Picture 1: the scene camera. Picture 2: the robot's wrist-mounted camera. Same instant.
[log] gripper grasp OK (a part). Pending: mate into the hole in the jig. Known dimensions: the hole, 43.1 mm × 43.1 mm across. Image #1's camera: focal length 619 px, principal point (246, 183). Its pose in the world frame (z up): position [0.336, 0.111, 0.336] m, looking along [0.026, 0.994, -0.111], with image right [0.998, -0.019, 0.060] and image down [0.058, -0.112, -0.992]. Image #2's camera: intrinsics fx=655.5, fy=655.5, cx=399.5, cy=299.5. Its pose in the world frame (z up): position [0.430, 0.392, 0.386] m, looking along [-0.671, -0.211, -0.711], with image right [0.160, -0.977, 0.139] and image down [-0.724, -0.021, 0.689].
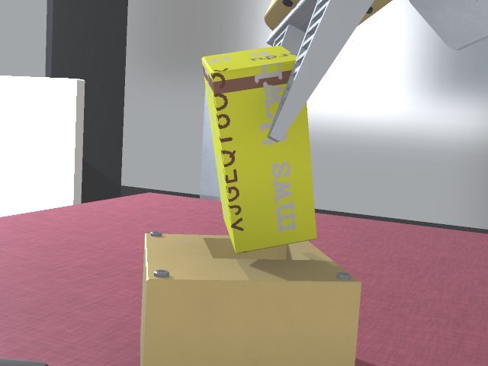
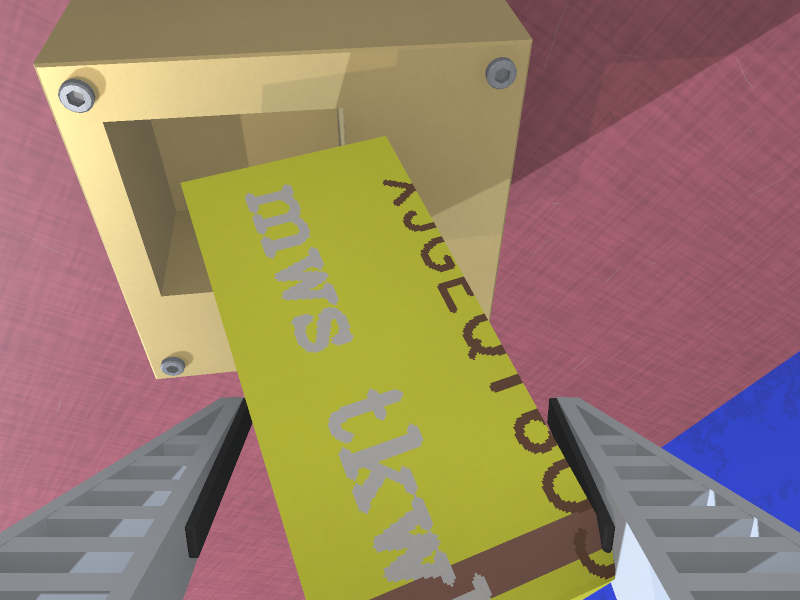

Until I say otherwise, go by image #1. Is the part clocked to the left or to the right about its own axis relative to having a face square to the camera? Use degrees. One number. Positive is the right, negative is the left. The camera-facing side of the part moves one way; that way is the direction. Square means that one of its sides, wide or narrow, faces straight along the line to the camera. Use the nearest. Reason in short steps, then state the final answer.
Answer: Across its leading end, its midline runs from (231, 236) to (304, 222)
Square to the camera, that would run from (230, 233) to (305, 225)
So it's rolled about 9° to the right
Answer: 9

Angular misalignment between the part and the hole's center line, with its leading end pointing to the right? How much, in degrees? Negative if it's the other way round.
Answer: 9

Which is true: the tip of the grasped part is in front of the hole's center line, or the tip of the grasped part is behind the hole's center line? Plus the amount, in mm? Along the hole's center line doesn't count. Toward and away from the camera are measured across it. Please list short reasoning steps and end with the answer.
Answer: Image #1: leading end at (268, 229), hole at (253, 248)
Image #2: leading end at (293, 224), hole at (243, 211)
Let g be the gap along the axis, d the offset away from image #1's camera, and s the offset to the right in image #1
s ≈ 6.1 mm
In image #1 it looks 8.9 mm out along the axis: 0.98 g + 0.21 d = 8.9
In image #2 it looks 9.3 mm across the axis (right is positive): -1.0 d + 0.01 s = 9.3
Solving: g = 11.1 mm, d = -9.2 mm
Answer: In front, 9.2 mm

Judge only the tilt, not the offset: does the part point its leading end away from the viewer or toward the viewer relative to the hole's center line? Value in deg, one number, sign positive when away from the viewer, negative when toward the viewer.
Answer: 17
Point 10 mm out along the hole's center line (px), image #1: (254, 227)
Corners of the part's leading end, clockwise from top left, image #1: (225, 220), (294, 208), (314, 239), (237, 253)
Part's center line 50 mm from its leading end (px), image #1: (256, 123)
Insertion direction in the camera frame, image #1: [-0.06, 0.99, 0.11]
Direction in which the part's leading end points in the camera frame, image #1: [0.11, 0.92, 0.38]
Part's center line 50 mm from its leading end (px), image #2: (390, 461)
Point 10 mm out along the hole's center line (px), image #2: (242, 241)
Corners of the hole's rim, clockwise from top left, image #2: (102, 122), (343, 108), (352, 279), (161, 296)
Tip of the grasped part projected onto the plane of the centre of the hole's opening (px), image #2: (292, 190)
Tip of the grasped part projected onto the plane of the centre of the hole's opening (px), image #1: (266, 253)

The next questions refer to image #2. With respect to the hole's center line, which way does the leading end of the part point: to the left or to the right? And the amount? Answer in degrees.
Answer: Left, 16°

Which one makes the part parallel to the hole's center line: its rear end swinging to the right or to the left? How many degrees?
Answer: Left, 16°
